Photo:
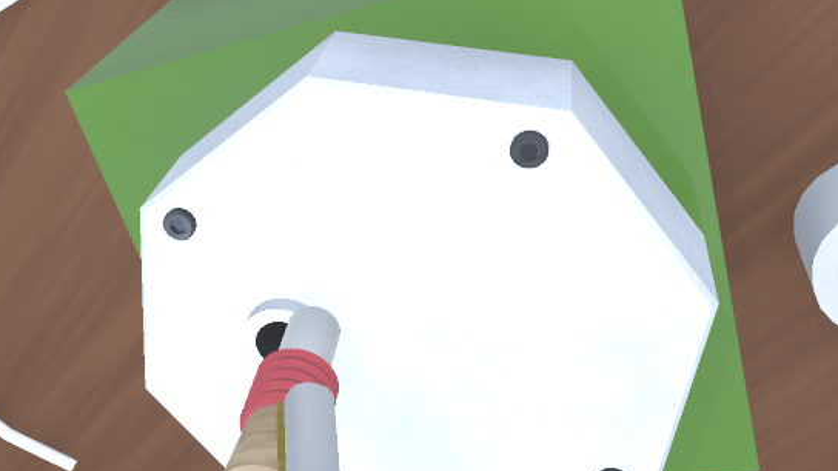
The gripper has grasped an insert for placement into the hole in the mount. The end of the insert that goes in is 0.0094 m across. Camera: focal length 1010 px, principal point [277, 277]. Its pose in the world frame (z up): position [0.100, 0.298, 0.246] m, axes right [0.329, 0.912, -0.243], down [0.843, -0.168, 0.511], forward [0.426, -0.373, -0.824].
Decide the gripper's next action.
Swing the insert's back end 2.1 deg left, pivoting on its tip. Shift the insert 4.1 mm left and 6.7 mm to the far side. Then push it straight in.
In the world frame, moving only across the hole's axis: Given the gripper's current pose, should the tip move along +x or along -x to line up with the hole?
+x
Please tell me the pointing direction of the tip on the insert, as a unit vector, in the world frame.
[0.00, -0.05, -1.00]
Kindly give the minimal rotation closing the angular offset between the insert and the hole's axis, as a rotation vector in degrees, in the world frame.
[3, 0, 0]
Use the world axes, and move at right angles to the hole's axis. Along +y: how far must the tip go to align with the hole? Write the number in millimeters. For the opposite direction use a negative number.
-7.3
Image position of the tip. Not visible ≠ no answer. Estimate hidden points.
[314, 327]
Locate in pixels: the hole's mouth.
[282, 345]
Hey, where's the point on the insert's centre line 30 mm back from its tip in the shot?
[281, 434]
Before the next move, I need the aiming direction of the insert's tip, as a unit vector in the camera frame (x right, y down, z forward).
[0.20, -0.50, 0.84]
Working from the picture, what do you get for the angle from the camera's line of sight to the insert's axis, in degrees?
34.5 deg
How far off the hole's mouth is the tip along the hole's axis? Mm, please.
0.4 mm
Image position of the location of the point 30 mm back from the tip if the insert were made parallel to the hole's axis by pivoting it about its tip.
[272, 435]
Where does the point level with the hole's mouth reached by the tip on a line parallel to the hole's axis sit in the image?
[314, 326]
